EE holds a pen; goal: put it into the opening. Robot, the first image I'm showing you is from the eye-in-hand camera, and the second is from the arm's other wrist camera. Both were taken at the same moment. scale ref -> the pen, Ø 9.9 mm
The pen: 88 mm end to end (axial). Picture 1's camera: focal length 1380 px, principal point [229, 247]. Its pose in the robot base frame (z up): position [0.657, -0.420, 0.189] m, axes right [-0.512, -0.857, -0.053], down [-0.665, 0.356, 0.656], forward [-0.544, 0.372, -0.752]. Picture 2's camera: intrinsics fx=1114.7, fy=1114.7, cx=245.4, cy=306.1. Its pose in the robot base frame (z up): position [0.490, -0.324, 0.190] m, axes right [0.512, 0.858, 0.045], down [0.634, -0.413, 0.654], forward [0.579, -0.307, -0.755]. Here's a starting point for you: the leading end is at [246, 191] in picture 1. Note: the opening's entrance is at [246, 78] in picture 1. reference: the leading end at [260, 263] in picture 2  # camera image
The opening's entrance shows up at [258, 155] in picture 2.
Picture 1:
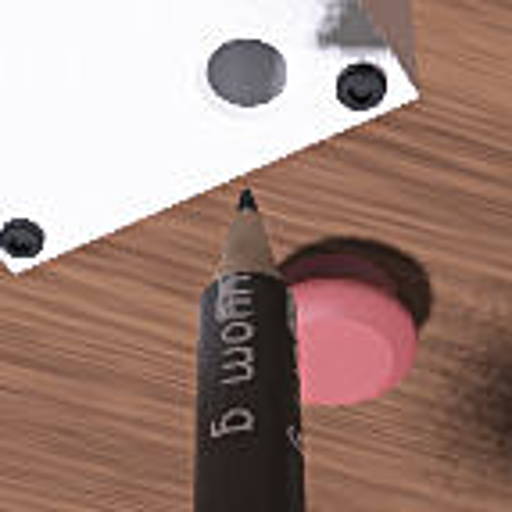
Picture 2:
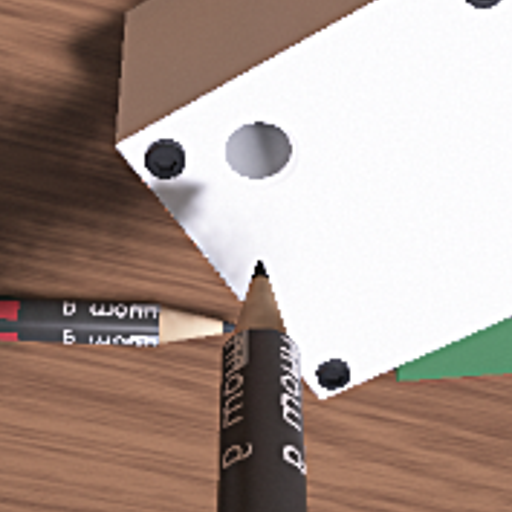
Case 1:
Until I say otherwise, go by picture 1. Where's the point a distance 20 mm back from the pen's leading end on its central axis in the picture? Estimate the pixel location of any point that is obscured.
[247, 315]
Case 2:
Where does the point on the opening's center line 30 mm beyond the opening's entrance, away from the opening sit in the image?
[234, 233]
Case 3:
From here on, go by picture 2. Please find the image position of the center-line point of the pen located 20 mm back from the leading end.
[260, 363]
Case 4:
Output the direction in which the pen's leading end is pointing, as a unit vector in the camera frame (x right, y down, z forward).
[0.00, -0.66, 0.75]
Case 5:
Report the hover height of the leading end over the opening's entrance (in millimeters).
25
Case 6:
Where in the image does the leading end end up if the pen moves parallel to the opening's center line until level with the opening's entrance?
[251, 164]
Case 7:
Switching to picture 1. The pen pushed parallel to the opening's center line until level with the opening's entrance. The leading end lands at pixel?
[255, 68]
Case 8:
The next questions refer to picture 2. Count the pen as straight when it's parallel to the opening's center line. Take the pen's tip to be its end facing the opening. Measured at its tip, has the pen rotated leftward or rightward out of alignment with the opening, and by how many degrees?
Rightward, 3°
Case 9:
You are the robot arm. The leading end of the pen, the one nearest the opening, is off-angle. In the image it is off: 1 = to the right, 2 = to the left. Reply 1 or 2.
1
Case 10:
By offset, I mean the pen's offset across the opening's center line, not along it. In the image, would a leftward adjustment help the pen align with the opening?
No
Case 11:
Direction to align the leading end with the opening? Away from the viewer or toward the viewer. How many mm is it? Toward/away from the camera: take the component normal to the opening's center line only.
1 mm toward
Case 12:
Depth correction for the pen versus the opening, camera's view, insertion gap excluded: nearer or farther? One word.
nearer
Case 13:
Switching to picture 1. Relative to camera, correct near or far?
Far
